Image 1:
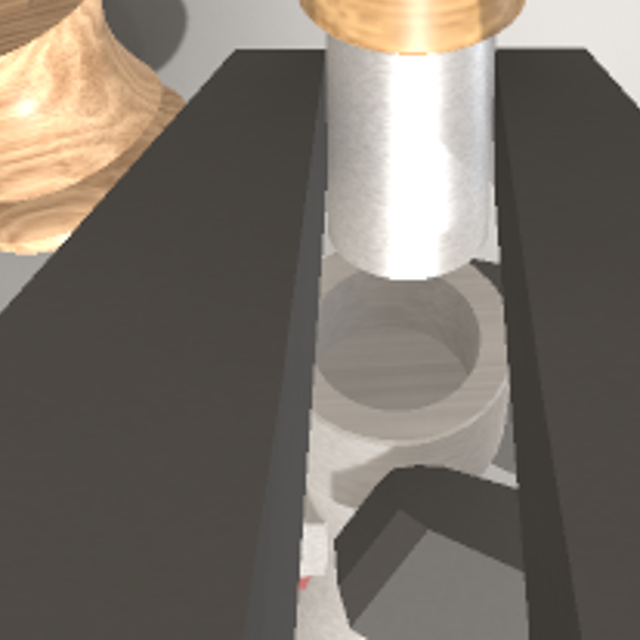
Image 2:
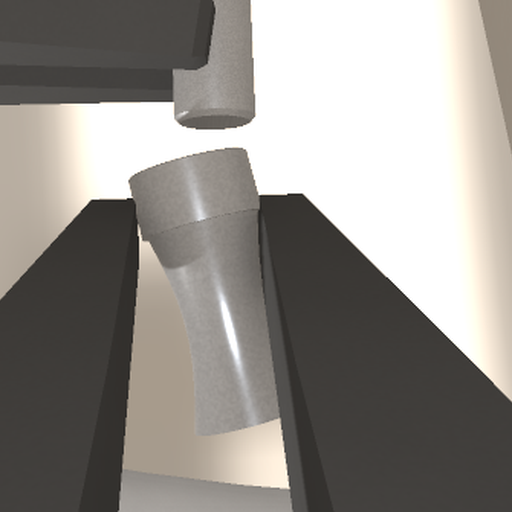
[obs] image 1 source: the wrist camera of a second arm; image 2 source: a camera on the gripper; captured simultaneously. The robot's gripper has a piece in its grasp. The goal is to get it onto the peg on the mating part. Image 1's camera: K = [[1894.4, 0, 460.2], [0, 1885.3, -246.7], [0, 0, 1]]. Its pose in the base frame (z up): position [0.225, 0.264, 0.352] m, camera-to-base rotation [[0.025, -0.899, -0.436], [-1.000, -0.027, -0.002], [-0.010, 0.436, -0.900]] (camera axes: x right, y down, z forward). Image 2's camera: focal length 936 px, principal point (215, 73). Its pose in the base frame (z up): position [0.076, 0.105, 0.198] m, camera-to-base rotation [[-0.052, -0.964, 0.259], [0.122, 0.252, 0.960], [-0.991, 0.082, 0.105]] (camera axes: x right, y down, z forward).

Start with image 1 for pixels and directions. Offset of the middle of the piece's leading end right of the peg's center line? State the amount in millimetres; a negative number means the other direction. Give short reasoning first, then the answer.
Leading end at (395, 335), peg at (408, 234)
Gap along the axis ≈ 7.2 mm
Pushed straight on, it lands at (396, 272)
Its miss has a component of 11.2 px left
Scale that way ≈ 11.17 px/mm
Offset = 11.2 / 11.17 = 1.0 mm
So: -1.0
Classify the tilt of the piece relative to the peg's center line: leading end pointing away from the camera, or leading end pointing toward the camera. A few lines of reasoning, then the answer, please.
Leading end at (395, 335)
20 mm back along its center line: (385, 461)
If it were straight, that would be at (393, 500)
The difference has a component of 35.4 px away from the camera
At about 8.02 px/mm, that's 35.4 / 8.02 = 4.4 mm
Its rear end leans asin(4.4 / 20) = 13° that way, so its leading end points toward the camera
So: Toward
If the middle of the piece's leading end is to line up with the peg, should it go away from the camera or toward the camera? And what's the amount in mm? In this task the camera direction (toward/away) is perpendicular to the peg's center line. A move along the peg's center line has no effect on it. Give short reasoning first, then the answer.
Image 1: leading end at (395, 335), peg at (408, 234)
Image 2: leading end at (187, 164), peg at (215, 122)
Let g be the gap along the axis, d the offset away from image 1's camera, and s the offset to the right in image 1
s ≈ -1.0 mm
In image 1 it looks 8.9 mm out along the axis: 0.78 g - 0.63 d = 8.9
In image 2 it looks -5.1 mm across the axis (right is positive): 1.0 d - 0.09 s = -5.1
Solving: g = 7.2 mm, d = -5.2 mm
So: Away, 5.2 mm
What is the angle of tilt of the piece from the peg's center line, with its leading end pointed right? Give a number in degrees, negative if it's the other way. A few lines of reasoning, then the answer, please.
Leading end at (395, 335)
20 mm back along its center line: (385, 461)
If it were straight, that would be at (393, 500)
The difference has a component of 8.7 px left
At about 10.5 px/mm, that's 8.7 / 10.5 = 0.8 mm
Its rear end leans asin(0.8 / 20) = 2° that way, so its leading end points right
So: 2
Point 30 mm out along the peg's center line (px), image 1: (403, 480)
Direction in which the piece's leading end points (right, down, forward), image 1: [0.07, -0.79, -0.61]
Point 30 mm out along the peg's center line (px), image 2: (220, 294)
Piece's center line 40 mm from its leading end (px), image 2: (246, 393)
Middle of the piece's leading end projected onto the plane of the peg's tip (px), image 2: (186, 125)
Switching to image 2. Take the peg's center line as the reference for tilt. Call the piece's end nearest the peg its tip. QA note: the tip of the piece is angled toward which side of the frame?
Left
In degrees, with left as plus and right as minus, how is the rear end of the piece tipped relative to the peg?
-13°
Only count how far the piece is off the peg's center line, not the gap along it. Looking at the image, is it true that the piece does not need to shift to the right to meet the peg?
No
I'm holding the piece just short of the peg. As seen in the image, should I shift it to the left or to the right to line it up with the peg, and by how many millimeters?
To the right, 5.1 mm
